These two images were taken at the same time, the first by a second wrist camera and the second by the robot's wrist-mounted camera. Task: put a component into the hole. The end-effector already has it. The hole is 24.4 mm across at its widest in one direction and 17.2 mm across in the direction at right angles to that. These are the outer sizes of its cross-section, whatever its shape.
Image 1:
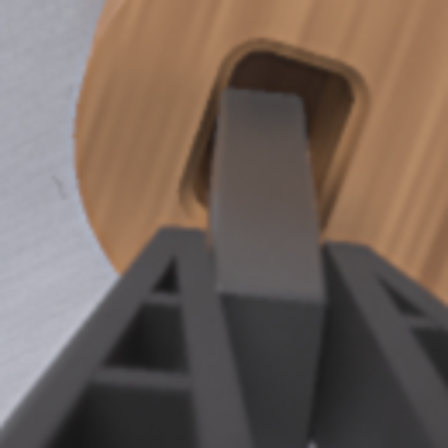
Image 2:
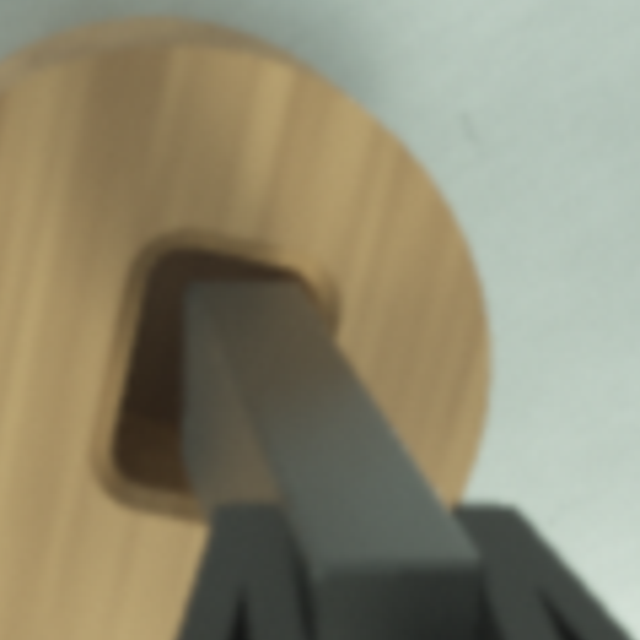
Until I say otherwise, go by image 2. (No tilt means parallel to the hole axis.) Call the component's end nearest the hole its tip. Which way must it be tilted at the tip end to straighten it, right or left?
right
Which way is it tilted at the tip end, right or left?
left
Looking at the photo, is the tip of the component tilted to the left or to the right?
To the left.
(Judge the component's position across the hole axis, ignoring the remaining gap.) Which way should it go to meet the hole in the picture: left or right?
Left
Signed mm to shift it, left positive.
3 mm
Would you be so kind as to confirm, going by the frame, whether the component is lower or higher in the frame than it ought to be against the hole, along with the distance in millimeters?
Higher, 1 mm
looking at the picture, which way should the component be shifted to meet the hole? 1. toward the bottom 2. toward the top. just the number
1
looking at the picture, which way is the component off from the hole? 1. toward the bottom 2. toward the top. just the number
2
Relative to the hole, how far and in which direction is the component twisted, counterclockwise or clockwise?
It's twisted 12° counterclockwise.
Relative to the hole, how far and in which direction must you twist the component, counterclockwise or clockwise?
Twist it 12° clockwise.
